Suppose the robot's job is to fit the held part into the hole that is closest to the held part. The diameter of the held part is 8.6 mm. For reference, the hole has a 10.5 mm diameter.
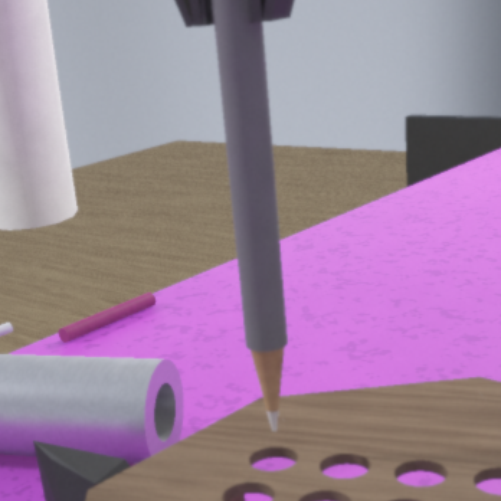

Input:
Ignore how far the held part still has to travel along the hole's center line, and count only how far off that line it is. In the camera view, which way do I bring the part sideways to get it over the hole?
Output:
To the left
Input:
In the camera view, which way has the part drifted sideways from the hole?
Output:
To the right
